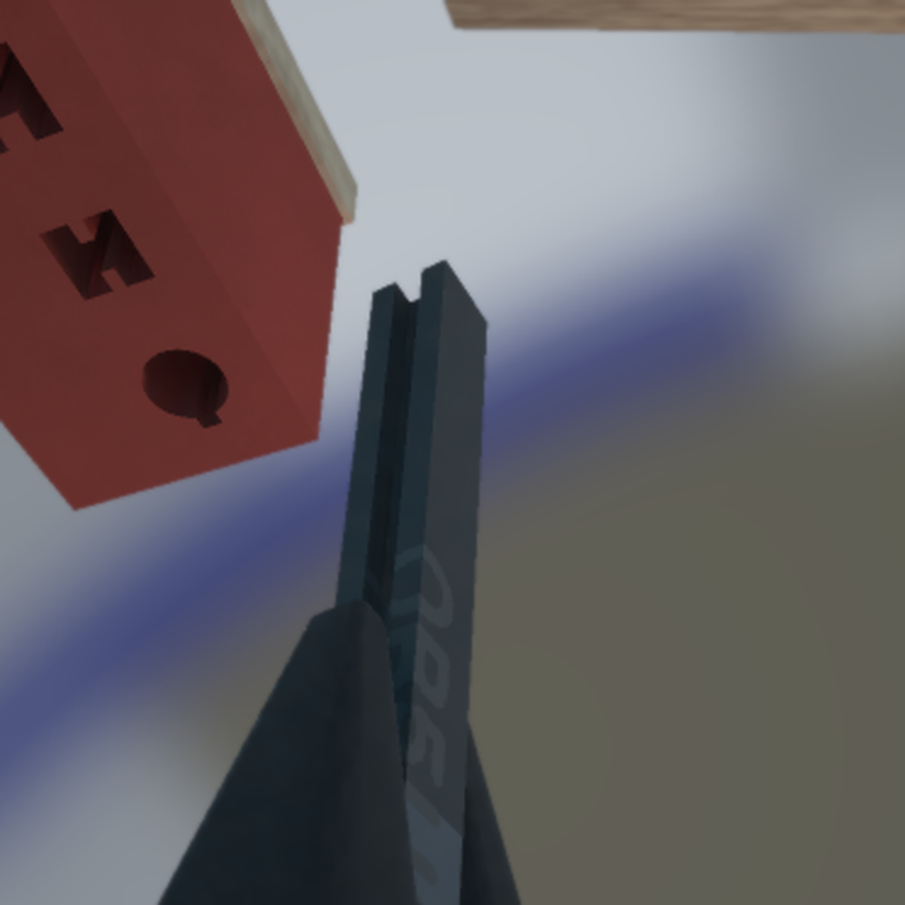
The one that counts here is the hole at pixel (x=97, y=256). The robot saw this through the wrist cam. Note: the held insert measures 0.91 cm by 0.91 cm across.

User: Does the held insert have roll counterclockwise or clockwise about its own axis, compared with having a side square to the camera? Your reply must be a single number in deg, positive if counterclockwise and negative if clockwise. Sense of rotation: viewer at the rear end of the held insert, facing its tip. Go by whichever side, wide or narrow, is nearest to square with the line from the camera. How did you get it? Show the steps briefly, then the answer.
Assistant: Across its tip, its midline runs from (394, 322) to (467, 290)
Square to the camera, that would run from (388, 302) to (472, 311)
So it's rolled about 35° counterclockwise
=> 35
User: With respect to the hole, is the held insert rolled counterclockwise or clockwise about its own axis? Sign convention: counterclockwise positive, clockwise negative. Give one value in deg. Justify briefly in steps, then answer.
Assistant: Across its tip, its midline runs from (394, 322) to (467, 290)
Matched to the hole, that would run from (392, 318) to (469, 295)
So it's rolled about 8° counterclockwise
=> 8
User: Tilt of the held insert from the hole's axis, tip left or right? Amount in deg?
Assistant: right, 1 degree
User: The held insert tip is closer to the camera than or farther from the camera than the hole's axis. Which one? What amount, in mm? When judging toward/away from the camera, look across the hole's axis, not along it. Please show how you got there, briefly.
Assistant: Tip at (430, 307), hole at (97, 256)
Gap along the axis ≈ 25.5 mm
Pushed straight in, it lands at (437, 172)
Its miss has a component of 159.1 px closer to the camera
Scale that way ≈ 7.09 px/mm
Offset = 159.1 / 7.09 = 22.4 mm
=> closer, 22.4 mm
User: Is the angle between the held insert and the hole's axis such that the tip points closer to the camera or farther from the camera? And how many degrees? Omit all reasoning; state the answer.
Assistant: closer, 1 degree
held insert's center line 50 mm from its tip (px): (400, 663)
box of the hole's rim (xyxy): [43, 211, 151, 298]
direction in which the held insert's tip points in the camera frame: [0.02, -0.81, 0.59]
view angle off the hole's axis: 38 degrees
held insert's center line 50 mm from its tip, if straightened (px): (413, 660)
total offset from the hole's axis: 44.3 mm
